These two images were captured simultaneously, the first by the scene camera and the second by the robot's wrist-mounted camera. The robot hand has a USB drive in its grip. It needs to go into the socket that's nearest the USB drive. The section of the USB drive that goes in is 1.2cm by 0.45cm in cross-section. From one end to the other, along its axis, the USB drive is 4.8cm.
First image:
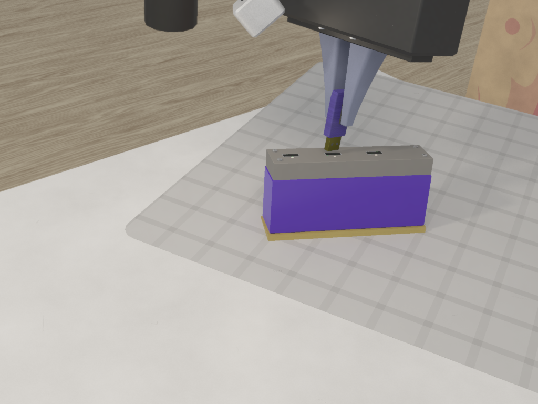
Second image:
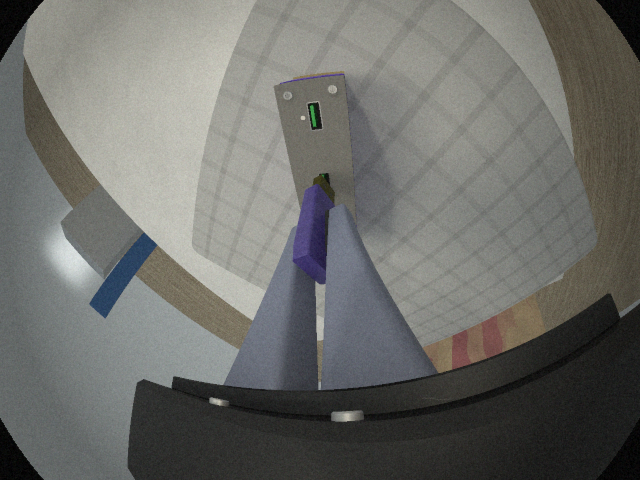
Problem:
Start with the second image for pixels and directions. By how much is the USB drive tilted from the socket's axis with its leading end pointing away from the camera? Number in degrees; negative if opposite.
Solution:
-6

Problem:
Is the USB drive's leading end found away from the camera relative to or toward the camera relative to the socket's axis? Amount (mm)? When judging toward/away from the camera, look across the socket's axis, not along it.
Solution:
Toward, 1.5 mm

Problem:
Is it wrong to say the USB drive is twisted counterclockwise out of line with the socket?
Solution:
No
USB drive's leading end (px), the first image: (331, 149)
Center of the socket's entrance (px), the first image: (333, 154)
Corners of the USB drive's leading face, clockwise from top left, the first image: (323, 149), (335, 147), (339, 149), (327, 151)
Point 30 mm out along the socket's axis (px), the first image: (336, 117)
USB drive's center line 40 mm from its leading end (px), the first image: (341, 101)
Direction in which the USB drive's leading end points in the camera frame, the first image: [-0.15, 0.89, 0.43]
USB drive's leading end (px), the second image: (324, 185)
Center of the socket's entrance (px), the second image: (325, 184)
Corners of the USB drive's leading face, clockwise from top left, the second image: (313, 178), (321, 174), (335, 192), (327, 196)
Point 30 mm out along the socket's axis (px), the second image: (321, 221)
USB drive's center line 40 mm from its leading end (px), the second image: (317, 251)
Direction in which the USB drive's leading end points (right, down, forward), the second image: [0.08, -0.74, 0.67]
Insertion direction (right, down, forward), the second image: [0.07, -0.67, 0.74]
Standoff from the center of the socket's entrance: 3.8 mm
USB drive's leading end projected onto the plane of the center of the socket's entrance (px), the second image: (324, 181)
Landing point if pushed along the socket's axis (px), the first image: (331, 154)

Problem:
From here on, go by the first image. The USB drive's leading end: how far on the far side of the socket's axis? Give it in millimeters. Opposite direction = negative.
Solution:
-0.4
